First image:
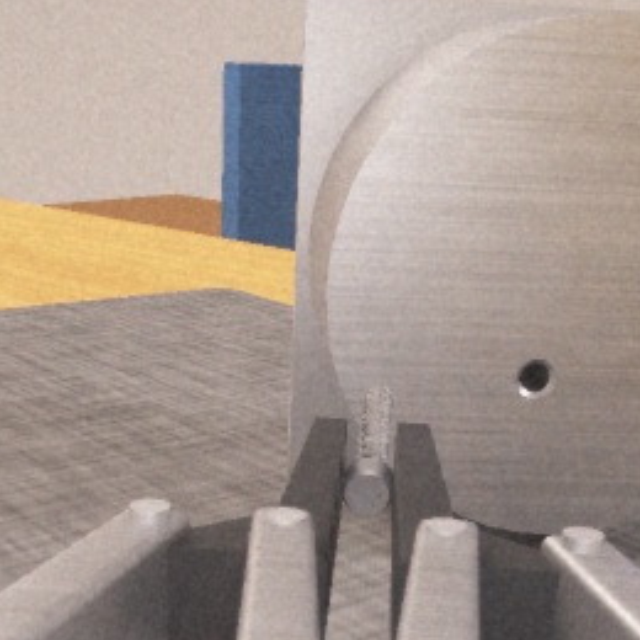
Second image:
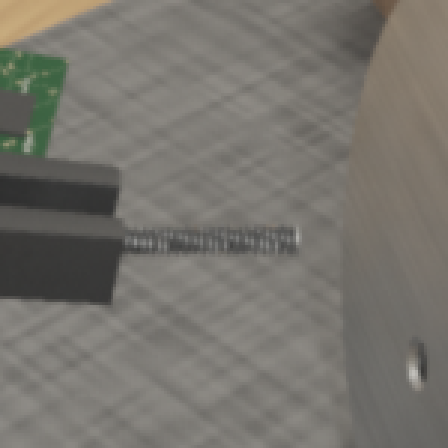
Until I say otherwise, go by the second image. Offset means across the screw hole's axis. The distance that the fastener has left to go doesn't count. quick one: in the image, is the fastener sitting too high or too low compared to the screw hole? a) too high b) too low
a

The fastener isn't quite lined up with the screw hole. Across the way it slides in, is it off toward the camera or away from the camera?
away

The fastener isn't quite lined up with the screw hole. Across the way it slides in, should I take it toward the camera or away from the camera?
toward

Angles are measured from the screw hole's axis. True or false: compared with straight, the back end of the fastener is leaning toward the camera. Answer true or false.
false

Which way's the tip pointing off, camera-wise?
Toward the camera.
